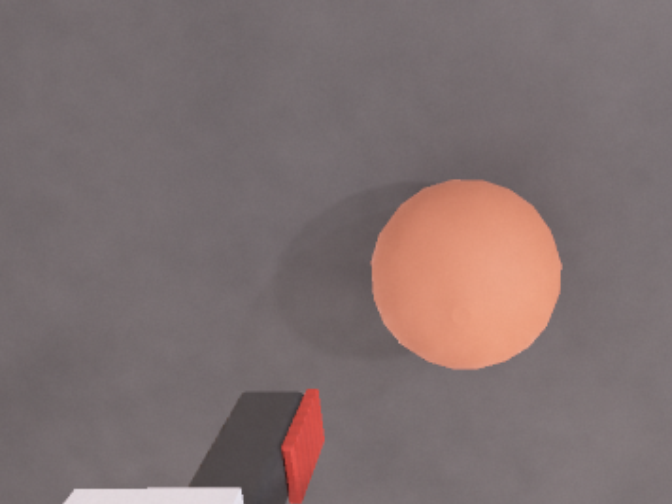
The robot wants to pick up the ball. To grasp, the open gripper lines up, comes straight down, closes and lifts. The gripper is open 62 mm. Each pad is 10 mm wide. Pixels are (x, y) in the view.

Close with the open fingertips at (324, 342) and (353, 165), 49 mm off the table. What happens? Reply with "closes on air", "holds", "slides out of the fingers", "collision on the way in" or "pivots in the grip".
closes on air
